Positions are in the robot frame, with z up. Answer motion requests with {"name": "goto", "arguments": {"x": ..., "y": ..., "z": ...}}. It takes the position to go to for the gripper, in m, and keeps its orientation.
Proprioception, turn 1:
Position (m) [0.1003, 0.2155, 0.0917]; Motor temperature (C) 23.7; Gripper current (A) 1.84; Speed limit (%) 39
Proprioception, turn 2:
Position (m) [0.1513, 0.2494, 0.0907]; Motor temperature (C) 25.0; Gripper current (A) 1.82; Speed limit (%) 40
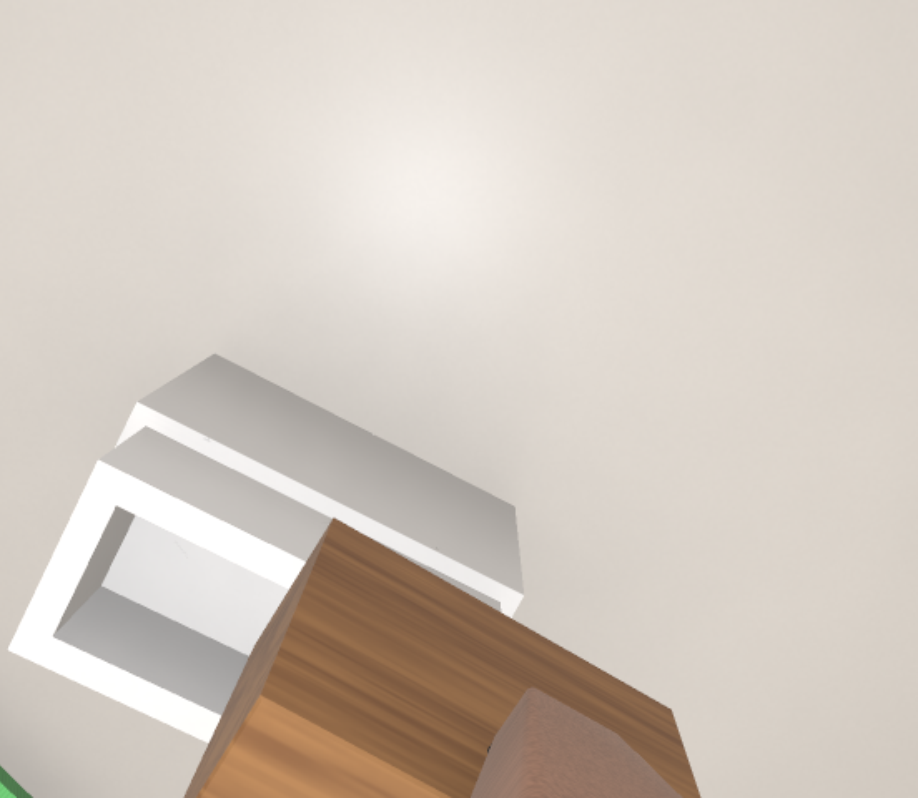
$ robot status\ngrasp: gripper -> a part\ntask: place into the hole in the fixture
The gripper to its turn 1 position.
{"name": "goto", "arguments": {"x": 0.1003, "y": 0.2155, "z": 0.0917}}
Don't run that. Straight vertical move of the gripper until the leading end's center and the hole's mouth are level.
{"name": "goto", "arguments": {"x": 0.1513, "y": 0.2494, "z": 0.0838}}
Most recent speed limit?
40%
